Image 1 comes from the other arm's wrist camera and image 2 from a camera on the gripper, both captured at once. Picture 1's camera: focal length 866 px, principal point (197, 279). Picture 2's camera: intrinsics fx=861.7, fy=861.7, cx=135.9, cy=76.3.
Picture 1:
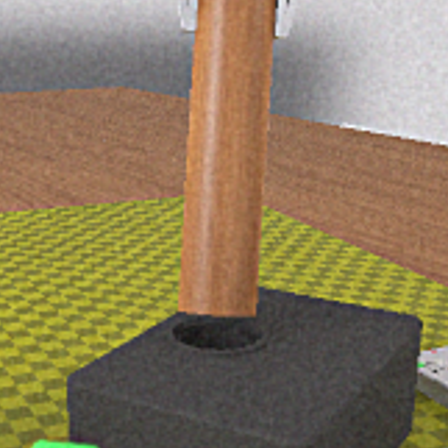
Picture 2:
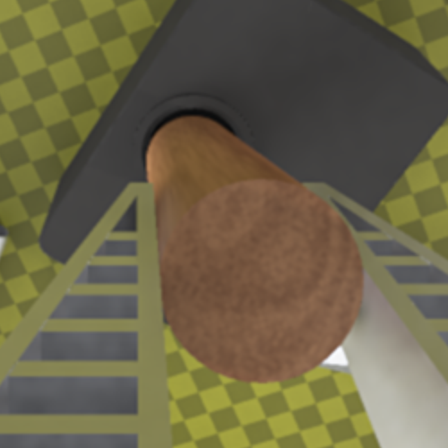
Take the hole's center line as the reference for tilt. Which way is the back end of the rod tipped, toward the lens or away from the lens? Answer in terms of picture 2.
Toward the lens

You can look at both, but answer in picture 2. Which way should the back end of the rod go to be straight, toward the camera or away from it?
Away from the camera, by 16°.

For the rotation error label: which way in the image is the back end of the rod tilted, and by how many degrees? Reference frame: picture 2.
Right, 4°

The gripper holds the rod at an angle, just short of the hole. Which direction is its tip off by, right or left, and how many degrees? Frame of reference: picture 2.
Left, 4 degrees
